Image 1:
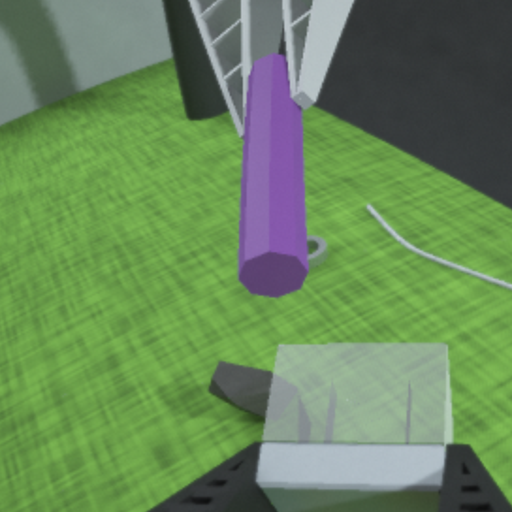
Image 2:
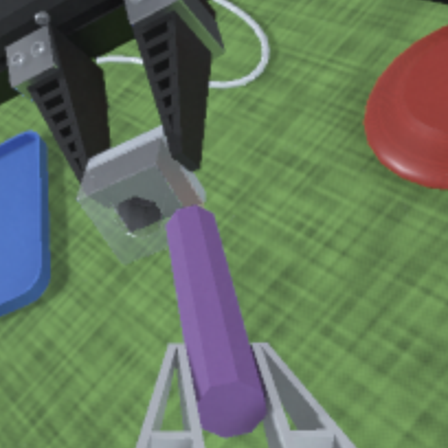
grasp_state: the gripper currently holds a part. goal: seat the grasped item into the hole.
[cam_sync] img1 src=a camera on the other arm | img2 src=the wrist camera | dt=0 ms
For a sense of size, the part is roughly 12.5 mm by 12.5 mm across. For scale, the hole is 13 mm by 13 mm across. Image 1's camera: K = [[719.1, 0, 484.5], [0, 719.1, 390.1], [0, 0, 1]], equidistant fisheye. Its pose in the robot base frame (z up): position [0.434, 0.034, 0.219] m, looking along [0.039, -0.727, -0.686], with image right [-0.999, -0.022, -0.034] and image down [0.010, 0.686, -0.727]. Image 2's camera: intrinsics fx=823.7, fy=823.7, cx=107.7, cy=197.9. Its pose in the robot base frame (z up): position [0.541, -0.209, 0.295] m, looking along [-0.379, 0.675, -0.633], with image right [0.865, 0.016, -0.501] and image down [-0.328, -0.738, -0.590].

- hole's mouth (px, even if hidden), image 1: (372, 386)
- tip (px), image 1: (273, 275)
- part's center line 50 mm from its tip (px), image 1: (273, 114)
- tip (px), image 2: (191, 228)
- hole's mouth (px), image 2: (138, 217)
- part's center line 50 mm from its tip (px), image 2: (218, 351)
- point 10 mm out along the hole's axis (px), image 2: (134, 237)
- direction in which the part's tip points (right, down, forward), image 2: [-0.02, -0.46, 0.89]
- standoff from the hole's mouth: 22.1 mm
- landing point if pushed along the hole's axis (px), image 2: (197, 182)
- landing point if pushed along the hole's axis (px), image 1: (252, 377)
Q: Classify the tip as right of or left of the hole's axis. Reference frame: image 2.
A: right
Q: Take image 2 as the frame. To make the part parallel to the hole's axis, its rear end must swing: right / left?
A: left
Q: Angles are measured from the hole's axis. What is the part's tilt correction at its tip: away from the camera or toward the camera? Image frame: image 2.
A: The tip needs 7° toward the camera.
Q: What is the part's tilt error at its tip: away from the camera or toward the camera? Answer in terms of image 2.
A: The tip is off by 7° away from the camera.
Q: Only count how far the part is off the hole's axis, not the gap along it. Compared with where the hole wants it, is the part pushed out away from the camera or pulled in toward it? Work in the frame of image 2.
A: Pulled in
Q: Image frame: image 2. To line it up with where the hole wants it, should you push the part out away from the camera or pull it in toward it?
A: Push out
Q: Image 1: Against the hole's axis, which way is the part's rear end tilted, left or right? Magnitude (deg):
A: left, 11°
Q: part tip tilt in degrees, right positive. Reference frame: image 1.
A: 11
